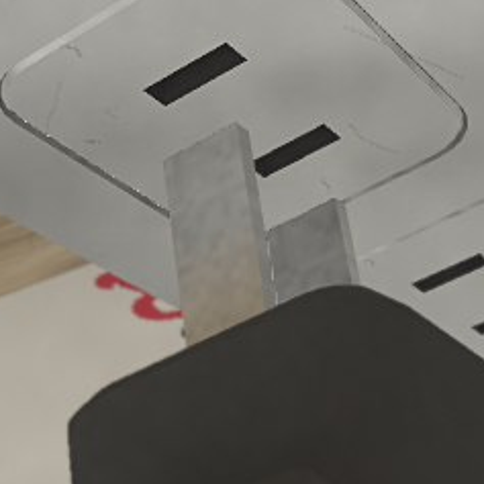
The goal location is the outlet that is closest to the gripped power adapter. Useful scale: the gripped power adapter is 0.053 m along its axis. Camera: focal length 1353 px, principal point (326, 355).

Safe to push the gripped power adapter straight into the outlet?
Yes. It's lined up and straight, so push it straight in.
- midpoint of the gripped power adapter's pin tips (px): (257, 180)
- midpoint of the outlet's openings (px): (246, 115)
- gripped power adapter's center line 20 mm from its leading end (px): (298, 429)
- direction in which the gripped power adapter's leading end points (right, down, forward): [-0.16, -0.88, 0.45]
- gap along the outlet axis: 5.9 mm
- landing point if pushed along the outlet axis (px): (246, 115)
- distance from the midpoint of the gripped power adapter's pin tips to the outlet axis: 0.0 mm
